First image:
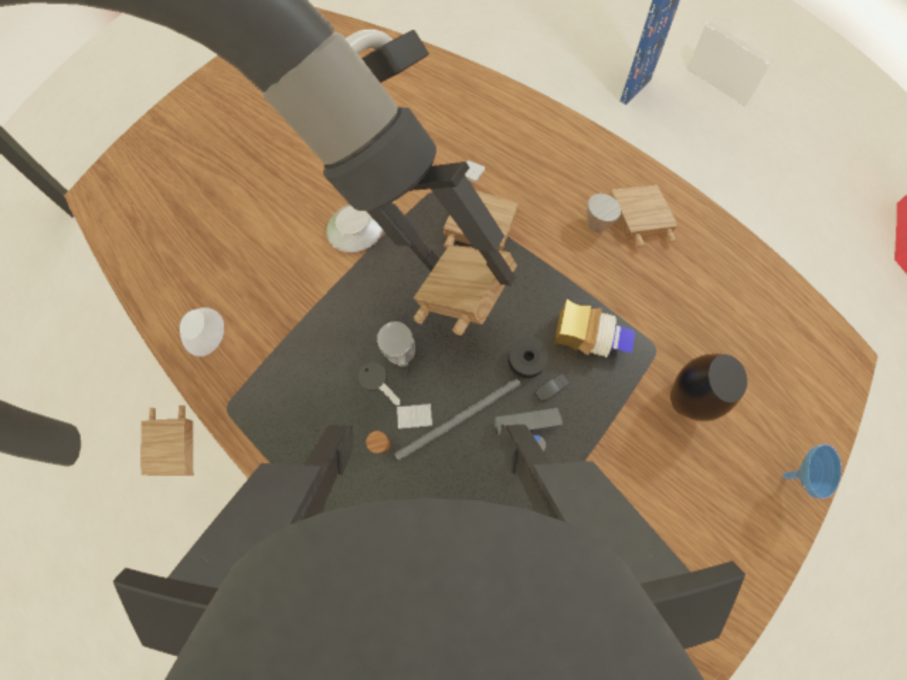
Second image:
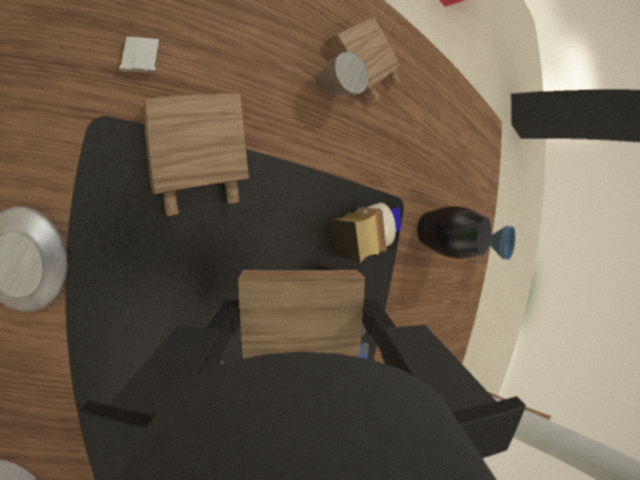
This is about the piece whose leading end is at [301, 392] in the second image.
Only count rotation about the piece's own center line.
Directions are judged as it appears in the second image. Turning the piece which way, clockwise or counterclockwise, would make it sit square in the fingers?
Clockwise
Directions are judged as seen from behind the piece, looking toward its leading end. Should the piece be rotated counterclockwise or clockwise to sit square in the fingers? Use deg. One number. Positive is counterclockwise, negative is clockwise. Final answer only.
-2.9
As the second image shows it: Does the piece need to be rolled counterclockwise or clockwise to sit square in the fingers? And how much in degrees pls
Clockwise, 2.9 degrees
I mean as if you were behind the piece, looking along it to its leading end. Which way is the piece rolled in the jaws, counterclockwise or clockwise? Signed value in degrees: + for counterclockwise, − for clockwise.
+2.9
